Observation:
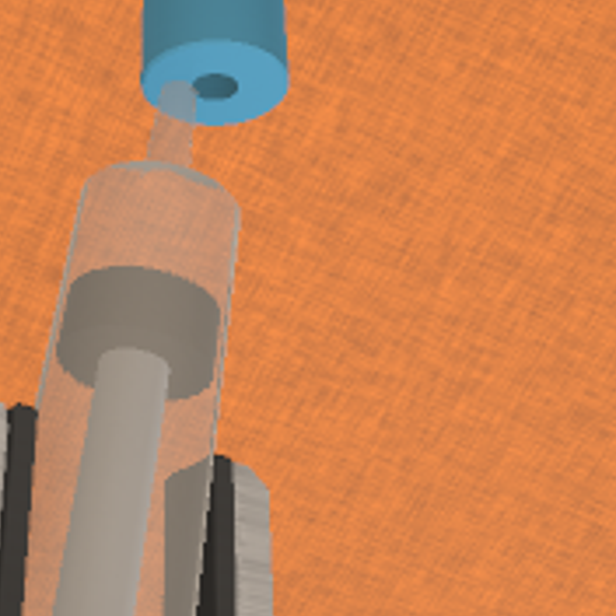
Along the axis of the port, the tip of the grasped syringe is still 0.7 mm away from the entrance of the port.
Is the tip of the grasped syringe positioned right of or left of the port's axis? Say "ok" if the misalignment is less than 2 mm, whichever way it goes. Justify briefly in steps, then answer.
Tip at (179, 91), port at (214, 87)
Gap along the axis ≈ 0.7 mm
Pushed straight in, it lands at (179, 86)
Its miss has a component of 35.5 px left
Scale that way ≈ 9.01 px/mm
Offset = 35.5 / 9.01 = 3.9 mm
=> left
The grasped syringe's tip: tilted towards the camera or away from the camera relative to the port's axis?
away
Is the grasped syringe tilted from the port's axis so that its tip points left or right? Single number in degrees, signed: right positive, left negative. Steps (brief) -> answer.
Tip at (179, 91)
50 mm back along its center line: (100, 569)
If it were straight, that would be at (177, 586)
The difference has a component of 75.5 px left
At about 11.92 px/mm, that's 75.5 / 11.92 = 6.3 mm
Its back end leans asin(6.3 / 50) = 7° that way, so its tip points right
=> 7
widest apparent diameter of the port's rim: 47 px
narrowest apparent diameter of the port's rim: 26 px
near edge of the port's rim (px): (215, 73)
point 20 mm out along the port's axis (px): (217, 253)
